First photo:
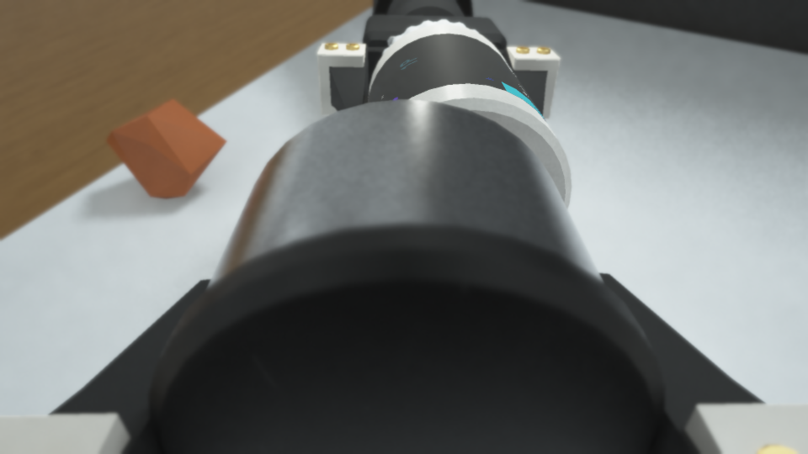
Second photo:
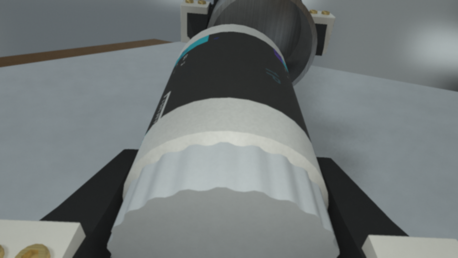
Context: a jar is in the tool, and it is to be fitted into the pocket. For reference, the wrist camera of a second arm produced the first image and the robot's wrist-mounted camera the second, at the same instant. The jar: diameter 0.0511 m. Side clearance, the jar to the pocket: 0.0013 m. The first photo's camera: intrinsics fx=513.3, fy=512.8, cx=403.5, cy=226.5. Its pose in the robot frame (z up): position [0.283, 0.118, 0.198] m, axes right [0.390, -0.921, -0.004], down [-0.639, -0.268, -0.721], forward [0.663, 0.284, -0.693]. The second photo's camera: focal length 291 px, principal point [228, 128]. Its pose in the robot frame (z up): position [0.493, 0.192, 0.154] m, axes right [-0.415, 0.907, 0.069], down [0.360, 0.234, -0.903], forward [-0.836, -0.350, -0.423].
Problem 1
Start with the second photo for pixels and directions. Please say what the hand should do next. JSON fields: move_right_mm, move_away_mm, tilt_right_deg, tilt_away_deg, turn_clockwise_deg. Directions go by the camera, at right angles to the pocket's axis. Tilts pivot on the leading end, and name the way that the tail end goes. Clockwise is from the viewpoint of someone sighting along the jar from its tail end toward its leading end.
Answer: {"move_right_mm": 15.2, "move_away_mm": -4.8, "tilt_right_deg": 0, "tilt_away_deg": -2, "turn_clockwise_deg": 0}
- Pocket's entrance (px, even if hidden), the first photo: [404, 250]
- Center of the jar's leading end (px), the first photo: [464, 206]
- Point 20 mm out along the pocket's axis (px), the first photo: [403, 194]
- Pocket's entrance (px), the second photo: [260, 48]
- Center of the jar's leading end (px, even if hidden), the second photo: [230, 79]
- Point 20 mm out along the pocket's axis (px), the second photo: [262, 62]
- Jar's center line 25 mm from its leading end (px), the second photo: [229, 107]
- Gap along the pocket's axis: 26 mm
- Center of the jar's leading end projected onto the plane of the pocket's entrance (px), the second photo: [231, 59]
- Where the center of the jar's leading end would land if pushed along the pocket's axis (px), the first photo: [478, 278]
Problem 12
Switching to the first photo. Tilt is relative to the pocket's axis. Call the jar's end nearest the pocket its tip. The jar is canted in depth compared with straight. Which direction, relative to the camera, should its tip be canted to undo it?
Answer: Away from the camera
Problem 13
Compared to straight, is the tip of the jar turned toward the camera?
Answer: Yes
